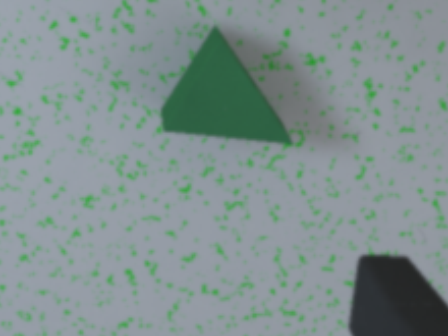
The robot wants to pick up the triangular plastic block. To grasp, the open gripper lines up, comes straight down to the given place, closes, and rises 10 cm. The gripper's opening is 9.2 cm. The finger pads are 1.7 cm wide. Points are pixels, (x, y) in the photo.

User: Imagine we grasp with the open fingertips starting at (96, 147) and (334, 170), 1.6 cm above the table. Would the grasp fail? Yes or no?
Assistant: Yes
